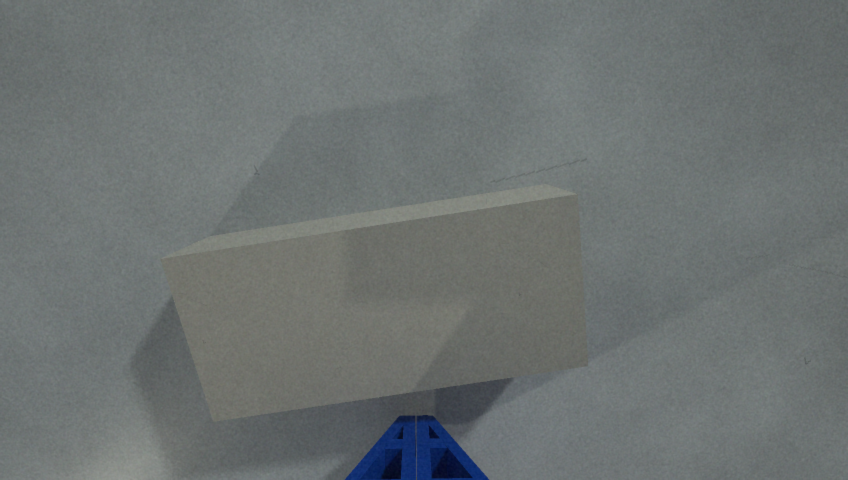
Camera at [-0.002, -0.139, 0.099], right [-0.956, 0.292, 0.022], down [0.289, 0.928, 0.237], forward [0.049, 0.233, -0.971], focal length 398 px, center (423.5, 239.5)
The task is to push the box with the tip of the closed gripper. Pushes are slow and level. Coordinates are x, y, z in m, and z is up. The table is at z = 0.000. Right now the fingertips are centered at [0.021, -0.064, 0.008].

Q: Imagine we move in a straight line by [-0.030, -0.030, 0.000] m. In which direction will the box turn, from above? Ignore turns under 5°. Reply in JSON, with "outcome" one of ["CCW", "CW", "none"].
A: {"outcome": "CCW"}

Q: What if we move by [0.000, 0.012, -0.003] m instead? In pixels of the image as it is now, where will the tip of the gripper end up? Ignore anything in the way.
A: [428, 471]

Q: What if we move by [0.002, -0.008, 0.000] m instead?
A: [399, 422]

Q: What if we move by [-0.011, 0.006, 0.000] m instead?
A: [462, 452]

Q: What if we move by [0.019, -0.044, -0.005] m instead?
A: [295, 309]
